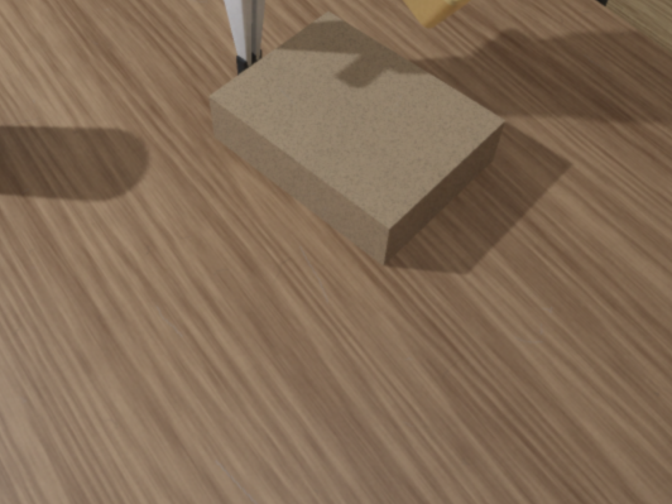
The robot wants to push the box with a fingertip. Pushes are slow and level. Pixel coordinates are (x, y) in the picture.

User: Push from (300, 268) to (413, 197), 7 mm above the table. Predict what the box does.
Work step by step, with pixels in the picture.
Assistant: In the picture, it goes mostly right.
The center of mass is at (353, 129). Projected to the push's height, it's at (352, 140).
The push's line passes below the center of mass.
Pushing right, below the center of mass, turns it counterclockwise.
Answer: It slides, and turns counterclockwise by about 30° (seen from above).
